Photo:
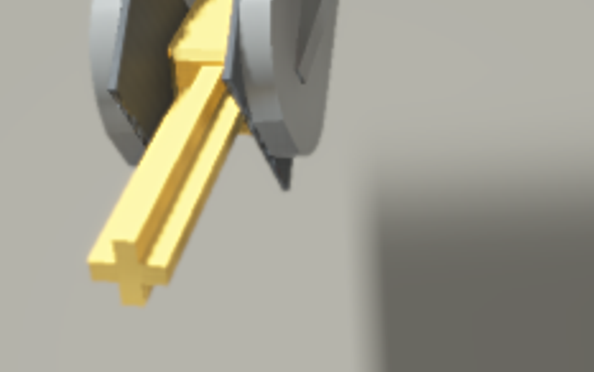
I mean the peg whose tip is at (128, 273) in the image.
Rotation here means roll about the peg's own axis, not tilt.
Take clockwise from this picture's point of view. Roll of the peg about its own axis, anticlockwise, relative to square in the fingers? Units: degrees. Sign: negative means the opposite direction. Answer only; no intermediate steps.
-8
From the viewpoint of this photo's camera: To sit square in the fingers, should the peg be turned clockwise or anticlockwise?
Anticlockwise
